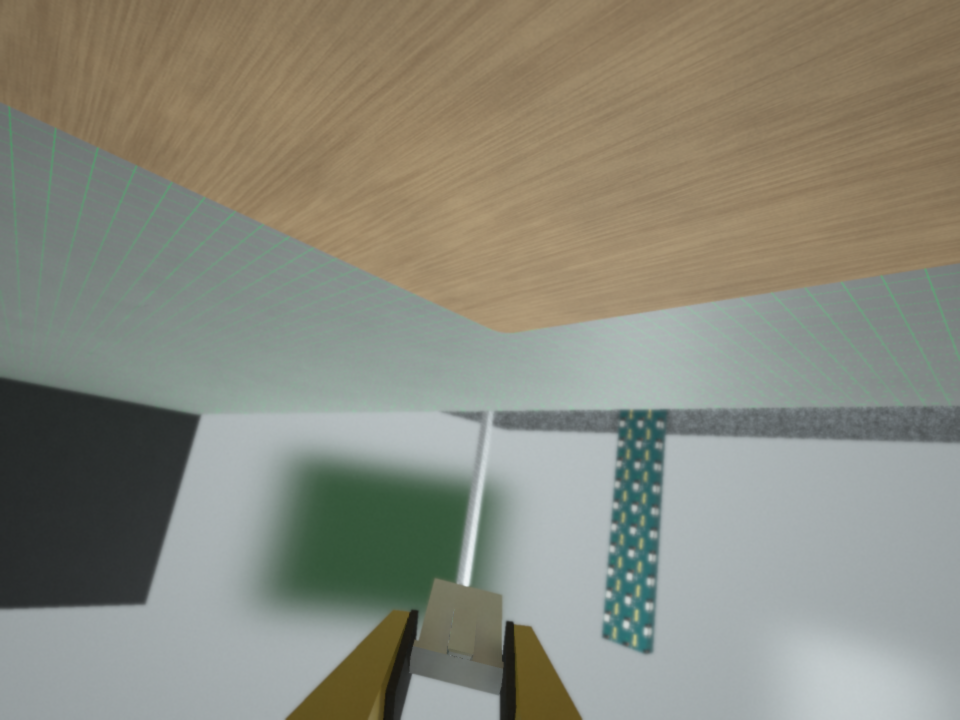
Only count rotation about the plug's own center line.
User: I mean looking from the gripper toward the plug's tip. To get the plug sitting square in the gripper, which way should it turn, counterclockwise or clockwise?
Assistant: Counterclockwise

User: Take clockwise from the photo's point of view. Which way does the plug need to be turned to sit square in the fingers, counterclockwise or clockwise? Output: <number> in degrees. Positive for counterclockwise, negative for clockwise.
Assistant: 8

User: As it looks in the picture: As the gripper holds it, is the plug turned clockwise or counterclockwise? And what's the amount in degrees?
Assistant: Clockwise, 8°

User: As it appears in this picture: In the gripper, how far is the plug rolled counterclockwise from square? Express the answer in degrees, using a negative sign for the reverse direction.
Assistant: -8
